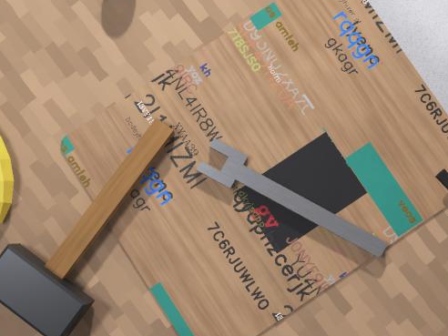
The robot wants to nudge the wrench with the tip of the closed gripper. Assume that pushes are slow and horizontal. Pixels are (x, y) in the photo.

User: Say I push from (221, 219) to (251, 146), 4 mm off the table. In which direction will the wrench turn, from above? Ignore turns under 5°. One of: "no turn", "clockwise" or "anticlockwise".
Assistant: clockwise
